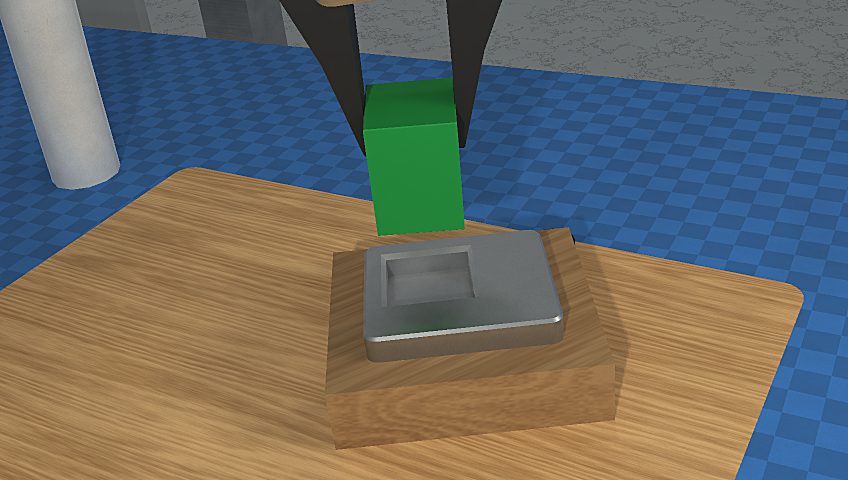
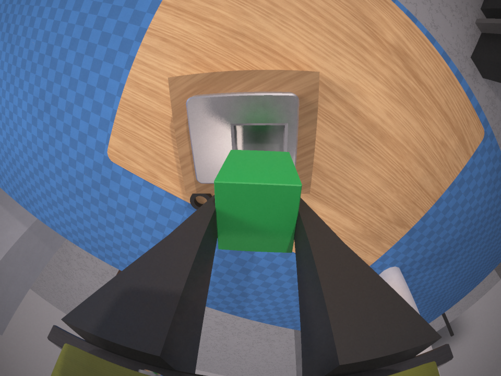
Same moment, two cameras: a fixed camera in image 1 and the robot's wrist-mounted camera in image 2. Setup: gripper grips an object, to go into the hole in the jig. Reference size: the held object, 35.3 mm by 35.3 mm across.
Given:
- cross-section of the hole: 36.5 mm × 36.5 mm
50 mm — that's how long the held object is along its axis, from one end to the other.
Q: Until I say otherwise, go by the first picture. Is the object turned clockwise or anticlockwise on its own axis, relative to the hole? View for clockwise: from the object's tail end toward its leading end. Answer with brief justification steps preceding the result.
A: Across its leading end, its midline runs from (379, 210) to (461, 204)
Matched to the hole, that would run from (379, 211) to (461, 203)
So it's rolled about 2° clockwise
=> clockwise

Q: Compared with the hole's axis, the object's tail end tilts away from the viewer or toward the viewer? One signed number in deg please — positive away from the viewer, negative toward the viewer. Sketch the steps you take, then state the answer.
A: Leading end at (420, 207)
50 mm back along its center line: (409, 103)
If it were straight, that would be at (408, 97)
The difference has a component of 5.6 px toward the viewer
At about 1.03 px/mm, that's 5.6 / 1.03 = 5.4 mm
Its tail end leans asin(5.4 / 50) = 6° that way, so its leading end points away from the viewer
=> -6

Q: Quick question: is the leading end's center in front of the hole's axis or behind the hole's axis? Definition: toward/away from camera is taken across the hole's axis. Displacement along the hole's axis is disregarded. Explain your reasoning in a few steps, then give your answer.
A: The first picture: leading end at (420, 207), hole at (428, 274)
The second picture: leading end at (259, 177), hole at (259, 149)
Let g be the gap along the axis, d the offset away from the first picture's camera, and s the offset to the right in the first picture
s ≈ 0.1 mm
In the first picture it looks 28.3 mm out along the axis: 0.83 g + 0.55 d = 28.3
In the second picture it looks 17.4 mm out along the axis: 0.36 g + 0.93 d + 0.05 s = 17.4
Solving: g = 29.2 mm, d = 7.4 mm
=> behind

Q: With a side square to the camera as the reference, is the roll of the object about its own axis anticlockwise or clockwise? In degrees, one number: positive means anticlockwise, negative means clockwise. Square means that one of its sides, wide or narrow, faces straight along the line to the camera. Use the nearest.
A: -3

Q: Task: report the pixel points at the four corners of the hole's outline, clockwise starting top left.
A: (385, 256), (467, 247), (474, 294), (386, 304)

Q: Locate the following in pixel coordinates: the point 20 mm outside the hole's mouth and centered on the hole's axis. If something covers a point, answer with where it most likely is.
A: (423, 235)

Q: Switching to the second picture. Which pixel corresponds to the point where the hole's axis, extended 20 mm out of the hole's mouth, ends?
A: (259, 160)

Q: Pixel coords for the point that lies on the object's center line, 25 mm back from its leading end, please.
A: (258, 195)

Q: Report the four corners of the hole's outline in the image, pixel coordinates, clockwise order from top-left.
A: (233, 126), (285, 126), (283, 172), (236, 172)

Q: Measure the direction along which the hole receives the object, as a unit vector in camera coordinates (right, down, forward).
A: [0.05, -0.52, 0.85]

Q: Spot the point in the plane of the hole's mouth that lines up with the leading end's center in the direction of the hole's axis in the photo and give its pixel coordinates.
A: (259, 159)

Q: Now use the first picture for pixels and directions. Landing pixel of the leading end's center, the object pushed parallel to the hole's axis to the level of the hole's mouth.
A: (427, 265)

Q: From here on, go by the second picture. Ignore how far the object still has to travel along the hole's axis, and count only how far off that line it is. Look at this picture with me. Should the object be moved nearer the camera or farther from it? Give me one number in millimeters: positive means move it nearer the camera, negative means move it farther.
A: +7.5 mm
